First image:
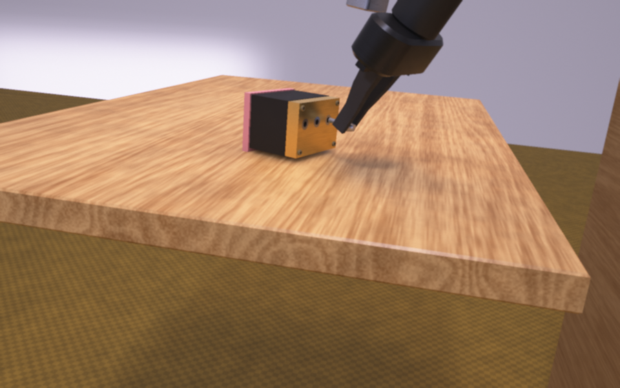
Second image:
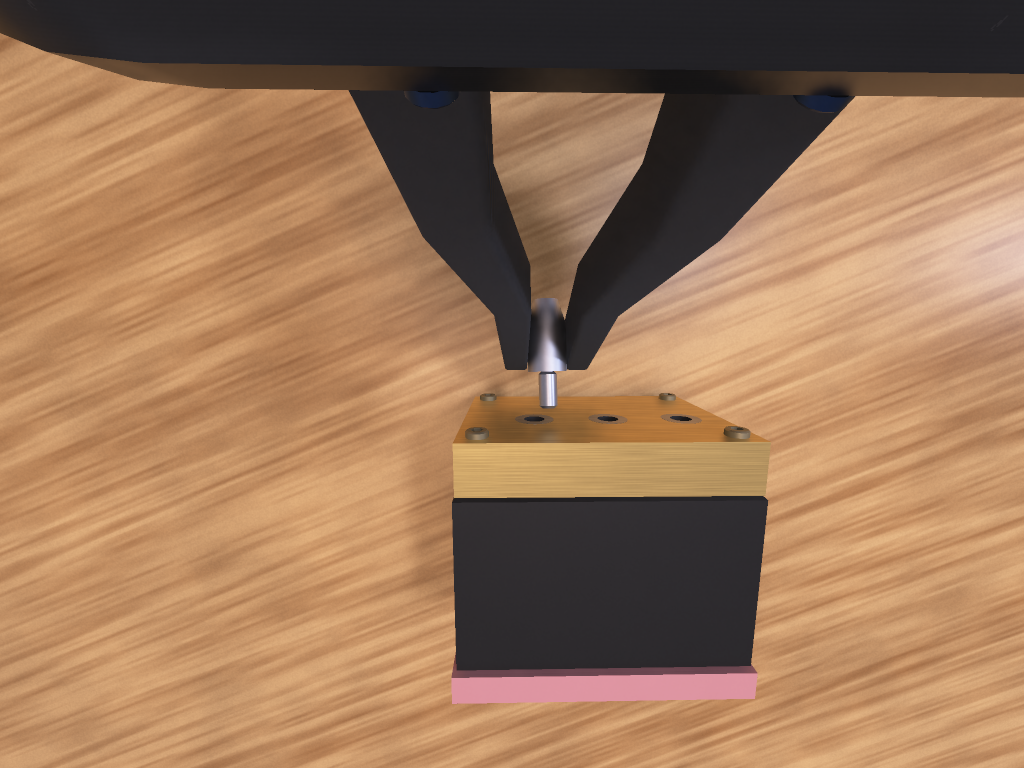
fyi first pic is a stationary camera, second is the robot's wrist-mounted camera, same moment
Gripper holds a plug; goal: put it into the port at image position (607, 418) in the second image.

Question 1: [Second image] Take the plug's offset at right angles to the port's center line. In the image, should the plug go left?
No
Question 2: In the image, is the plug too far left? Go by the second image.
Yes
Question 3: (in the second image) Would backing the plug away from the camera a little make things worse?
No
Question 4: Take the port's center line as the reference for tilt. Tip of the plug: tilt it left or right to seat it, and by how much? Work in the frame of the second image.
Left by 3°
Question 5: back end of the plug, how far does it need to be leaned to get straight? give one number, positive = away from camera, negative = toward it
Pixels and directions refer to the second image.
-7°
